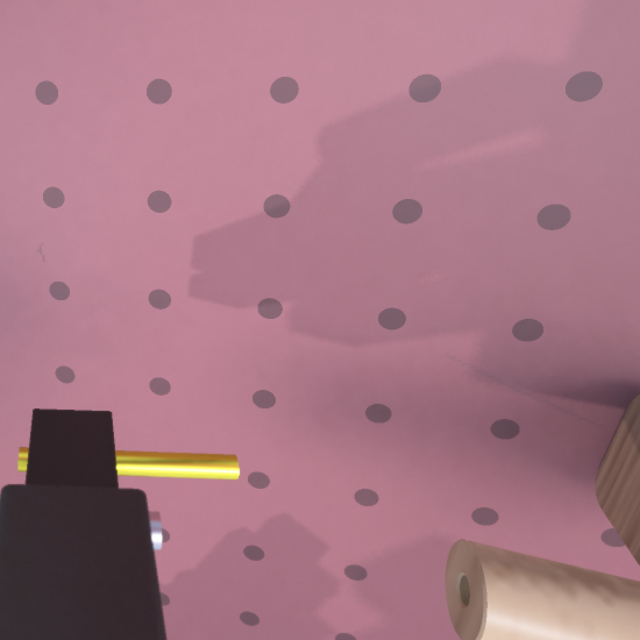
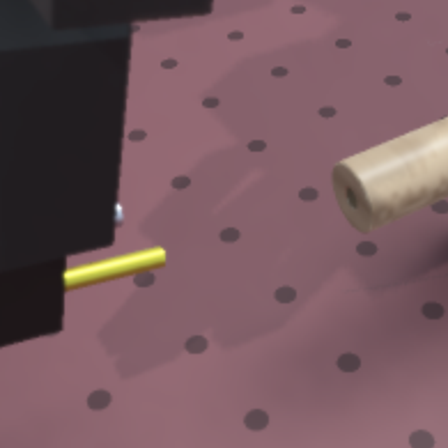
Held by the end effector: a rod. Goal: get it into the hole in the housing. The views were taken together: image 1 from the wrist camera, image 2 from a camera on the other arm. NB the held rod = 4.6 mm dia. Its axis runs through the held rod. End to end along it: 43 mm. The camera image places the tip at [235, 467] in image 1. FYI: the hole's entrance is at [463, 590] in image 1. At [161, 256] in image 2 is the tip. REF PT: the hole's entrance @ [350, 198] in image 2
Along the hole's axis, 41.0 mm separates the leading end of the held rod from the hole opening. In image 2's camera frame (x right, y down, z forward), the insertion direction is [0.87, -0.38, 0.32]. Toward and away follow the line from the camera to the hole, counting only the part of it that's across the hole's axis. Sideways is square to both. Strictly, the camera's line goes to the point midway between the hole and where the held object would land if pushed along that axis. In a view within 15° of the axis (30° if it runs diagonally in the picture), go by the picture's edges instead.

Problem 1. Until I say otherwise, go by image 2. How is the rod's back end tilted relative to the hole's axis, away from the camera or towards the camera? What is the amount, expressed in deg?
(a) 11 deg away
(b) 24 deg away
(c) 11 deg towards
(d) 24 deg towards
c
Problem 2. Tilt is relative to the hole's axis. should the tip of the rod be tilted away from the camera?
no
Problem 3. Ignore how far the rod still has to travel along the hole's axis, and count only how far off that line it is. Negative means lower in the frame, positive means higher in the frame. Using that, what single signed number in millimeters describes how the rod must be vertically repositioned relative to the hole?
-4.4 mm
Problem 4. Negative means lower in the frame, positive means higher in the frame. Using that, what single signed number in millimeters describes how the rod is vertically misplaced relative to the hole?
+4.4 mm
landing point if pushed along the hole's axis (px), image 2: [325, 187]
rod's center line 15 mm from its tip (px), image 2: [94, 273]
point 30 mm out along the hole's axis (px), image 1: [286, 544]
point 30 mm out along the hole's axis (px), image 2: [227, 251]
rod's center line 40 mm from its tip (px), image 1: [34, 459]
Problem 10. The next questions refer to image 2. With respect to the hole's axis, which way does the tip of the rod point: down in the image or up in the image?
down
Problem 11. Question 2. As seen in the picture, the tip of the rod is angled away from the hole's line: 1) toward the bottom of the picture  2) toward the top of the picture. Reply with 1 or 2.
1
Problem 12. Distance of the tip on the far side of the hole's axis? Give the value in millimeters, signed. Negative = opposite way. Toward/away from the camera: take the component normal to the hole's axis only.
+11.2
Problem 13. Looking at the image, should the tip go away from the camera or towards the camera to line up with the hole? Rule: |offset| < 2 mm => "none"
towards
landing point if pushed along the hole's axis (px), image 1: [469, 521]
